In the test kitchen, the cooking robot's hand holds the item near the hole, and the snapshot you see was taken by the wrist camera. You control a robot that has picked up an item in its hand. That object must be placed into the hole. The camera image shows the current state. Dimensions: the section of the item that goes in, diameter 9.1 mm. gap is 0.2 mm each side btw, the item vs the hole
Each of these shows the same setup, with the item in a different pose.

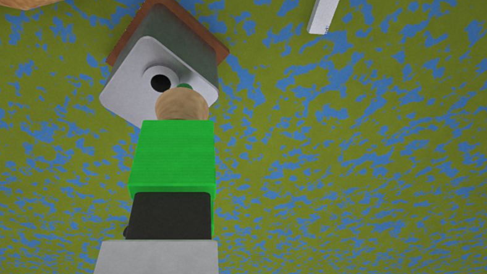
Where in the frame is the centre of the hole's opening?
(160, 83)
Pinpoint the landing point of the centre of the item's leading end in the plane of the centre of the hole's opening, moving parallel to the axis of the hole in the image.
(184, 86)

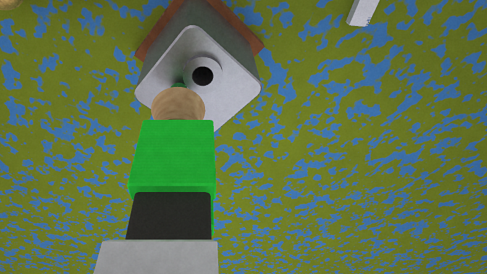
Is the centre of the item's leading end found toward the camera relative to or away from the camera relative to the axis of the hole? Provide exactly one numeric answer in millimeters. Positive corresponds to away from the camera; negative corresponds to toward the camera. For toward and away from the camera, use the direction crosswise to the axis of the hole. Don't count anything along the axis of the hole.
8.4
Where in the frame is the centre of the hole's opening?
(202, 76)
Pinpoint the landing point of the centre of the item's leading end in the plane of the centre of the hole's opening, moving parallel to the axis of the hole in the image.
(178, 90)

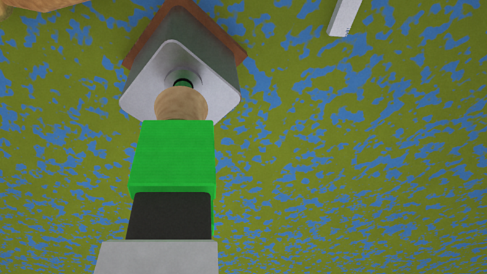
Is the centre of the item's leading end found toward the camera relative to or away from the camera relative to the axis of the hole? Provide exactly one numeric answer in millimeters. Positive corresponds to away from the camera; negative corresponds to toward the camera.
0.0
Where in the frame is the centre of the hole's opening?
(183, 87)
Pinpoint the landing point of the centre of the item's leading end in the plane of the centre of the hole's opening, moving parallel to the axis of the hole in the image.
(183, 87)

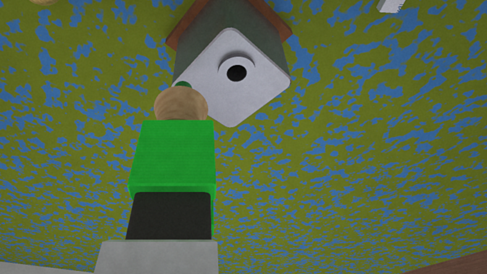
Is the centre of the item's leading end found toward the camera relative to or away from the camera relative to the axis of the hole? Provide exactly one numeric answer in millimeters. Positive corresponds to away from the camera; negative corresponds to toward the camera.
1.1
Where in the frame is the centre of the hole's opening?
(236, 73)
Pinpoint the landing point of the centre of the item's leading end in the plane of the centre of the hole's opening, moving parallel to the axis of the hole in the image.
(184, 75)

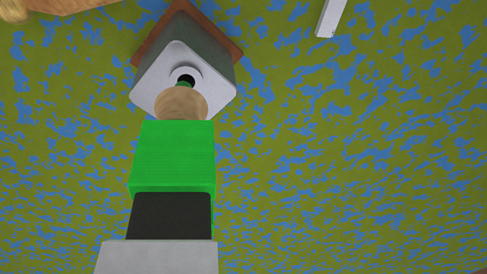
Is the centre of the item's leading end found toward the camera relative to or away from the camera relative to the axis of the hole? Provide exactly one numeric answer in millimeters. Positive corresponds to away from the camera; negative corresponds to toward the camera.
-8.1
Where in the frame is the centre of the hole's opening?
(186, 82)
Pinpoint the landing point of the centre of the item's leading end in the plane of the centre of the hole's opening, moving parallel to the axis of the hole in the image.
(184, 68)

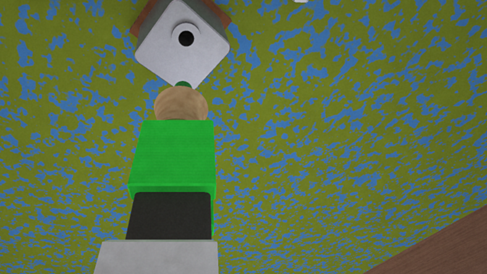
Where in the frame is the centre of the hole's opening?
(186, 38)
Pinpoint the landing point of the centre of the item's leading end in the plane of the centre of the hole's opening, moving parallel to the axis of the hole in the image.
(179, 38)

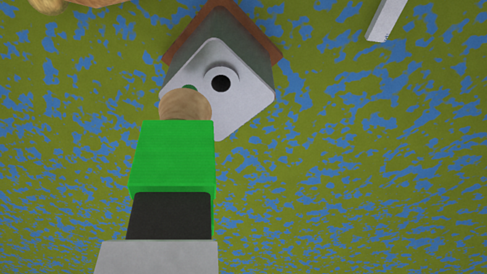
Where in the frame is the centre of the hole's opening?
(220, 83)
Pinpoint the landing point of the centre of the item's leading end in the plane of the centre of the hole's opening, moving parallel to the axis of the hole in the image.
(191, 81)

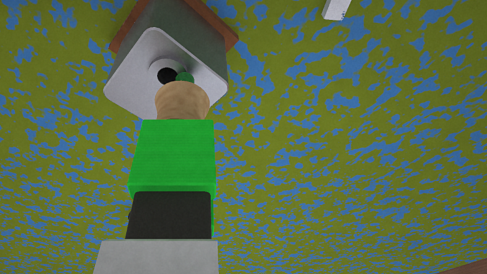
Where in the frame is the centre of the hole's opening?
(167, 76)
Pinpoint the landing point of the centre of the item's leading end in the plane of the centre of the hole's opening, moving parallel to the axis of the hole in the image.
(185, 78)
